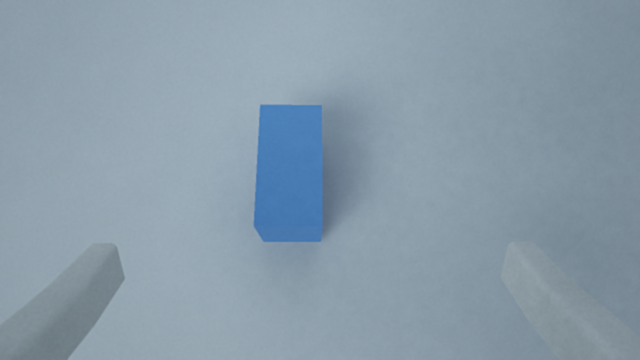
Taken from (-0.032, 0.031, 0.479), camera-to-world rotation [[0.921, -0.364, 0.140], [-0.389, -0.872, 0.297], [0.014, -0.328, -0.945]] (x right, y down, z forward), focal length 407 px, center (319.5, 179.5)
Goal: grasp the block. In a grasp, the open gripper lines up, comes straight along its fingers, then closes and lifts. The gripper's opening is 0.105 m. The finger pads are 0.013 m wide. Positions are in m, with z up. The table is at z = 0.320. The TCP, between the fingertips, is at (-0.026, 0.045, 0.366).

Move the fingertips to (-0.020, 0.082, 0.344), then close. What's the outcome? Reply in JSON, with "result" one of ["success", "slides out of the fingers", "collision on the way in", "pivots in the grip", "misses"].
{"result": "success"}

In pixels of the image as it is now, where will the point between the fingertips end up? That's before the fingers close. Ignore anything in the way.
(289, 167)
